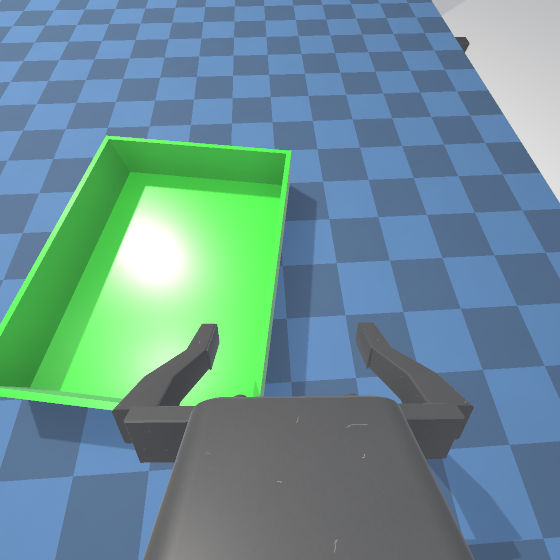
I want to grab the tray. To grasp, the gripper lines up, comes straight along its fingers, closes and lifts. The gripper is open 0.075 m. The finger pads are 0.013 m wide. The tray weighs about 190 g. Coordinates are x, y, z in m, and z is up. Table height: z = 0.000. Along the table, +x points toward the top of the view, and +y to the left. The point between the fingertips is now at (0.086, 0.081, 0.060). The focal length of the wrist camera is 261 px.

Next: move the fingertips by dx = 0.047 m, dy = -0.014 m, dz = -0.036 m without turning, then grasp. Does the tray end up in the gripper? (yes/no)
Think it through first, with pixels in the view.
Open fingertips: (253, 281) and (354, 280)
Their height above the table: 0.024 m
Way in: clear.
The fingers overlap it by 0.032 m from their tips.
Width at the pads: 0.004 m
Once gripped, the pads press on it head-on.
Weight: about 190 g
Center of mass: (176, 263)
The pads can hold that.
Answer: yes

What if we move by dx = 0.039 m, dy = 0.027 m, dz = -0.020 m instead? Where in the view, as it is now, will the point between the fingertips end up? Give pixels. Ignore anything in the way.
(246, 281)

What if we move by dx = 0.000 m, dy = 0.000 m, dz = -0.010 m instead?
(287, 336)

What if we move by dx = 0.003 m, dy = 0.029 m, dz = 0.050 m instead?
(215, 294)

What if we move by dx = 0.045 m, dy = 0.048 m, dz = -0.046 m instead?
(222, 287)
